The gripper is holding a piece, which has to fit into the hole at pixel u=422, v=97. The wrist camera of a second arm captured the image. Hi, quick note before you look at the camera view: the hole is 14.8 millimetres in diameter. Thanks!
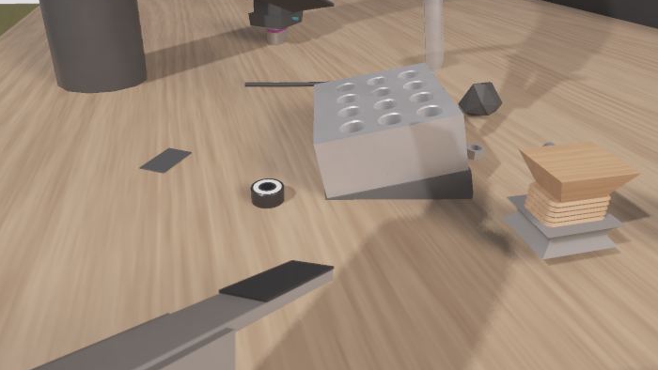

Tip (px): [434, 75]
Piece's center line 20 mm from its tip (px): [434, 42]
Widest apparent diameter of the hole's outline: 23 px
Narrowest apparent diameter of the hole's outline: 9 px
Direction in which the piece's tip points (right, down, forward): [0.05, 0.99, 0.16]
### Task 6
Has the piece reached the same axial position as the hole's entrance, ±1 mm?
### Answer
No
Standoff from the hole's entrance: 14 mm
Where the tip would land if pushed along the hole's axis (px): [437, 97]
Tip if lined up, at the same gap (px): [419, 76]
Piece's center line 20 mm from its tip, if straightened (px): [431, 44]
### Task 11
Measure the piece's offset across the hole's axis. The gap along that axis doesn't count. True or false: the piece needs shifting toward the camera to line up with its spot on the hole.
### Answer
False
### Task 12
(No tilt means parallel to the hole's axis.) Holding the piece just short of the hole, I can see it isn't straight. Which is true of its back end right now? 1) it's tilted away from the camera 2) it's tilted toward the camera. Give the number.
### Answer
1
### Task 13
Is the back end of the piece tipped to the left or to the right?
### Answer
right
